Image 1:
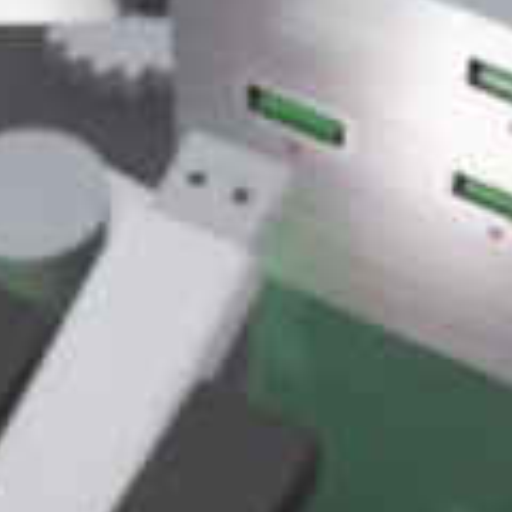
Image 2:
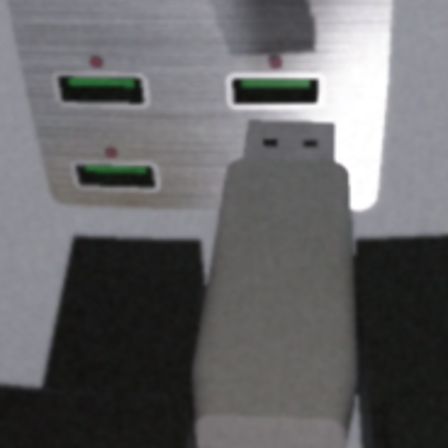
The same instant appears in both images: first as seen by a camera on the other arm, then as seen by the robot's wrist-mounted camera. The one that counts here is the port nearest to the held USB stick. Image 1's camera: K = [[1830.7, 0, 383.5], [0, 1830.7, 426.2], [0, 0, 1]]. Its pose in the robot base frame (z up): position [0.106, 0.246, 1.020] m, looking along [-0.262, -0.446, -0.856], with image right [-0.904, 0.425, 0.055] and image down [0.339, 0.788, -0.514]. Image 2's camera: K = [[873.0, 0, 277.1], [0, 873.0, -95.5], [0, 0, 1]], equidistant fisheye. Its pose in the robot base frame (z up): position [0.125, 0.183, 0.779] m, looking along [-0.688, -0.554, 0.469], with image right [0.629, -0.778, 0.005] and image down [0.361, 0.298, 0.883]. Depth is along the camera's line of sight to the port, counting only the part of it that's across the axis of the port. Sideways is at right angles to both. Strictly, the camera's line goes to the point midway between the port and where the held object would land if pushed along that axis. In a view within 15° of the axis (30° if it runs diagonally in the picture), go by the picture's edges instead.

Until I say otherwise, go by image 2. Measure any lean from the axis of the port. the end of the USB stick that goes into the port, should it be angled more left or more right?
left

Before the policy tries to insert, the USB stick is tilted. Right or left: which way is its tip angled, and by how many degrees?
Right, 3 degrees

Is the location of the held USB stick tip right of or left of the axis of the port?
right

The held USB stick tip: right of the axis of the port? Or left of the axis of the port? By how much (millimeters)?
2.1 mm right

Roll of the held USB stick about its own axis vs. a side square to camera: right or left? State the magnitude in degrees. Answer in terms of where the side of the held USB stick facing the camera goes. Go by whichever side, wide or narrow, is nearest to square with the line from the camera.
3° left

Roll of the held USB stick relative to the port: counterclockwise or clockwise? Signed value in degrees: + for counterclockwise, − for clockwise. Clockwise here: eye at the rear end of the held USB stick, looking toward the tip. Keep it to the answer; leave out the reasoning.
0

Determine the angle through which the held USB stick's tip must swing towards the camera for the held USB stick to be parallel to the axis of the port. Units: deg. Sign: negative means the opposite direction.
+9
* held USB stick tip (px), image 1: (242, 156)
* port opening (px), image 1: (295, 115)
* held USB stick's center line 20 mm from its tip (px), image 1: (163, 305)
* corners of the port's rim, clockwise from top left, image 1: (245, 79), (346, 121), (344, 151), (245, 110)
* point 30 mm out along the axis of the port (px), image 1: (162, 308)
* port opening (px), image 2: (275, 91)
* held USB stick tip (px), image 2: (291, 133)
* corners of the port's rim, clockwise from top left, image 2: (231, 77), (320, 77), (319, 104), (232, 104)
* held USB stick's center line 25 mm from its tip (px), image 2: (283, 254)
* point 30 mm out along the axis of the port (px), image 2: (276, 251)
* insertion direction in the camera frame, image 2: [-0.01, -0.47, 0.88]
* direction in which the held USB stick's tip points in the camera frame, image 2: [0.05, -0.33, 0.94]
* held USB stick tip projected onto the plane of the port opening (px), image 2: (290, 94)
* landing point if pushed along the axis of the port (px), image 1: (278, 105)
